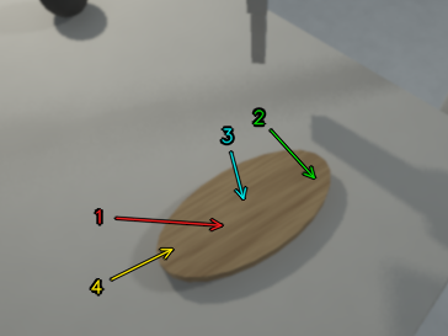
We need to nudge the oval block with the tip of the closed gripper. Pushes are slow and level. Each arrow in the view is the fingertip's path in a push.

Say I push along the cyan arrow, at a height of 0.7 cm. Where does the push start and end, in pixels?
From (231, 152) to (243, 198)

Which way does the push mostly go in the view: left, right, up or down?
down

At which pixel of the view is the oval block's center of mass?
(248, 211)

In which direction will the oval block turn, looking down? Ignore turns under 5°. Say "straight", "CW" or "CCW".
straight
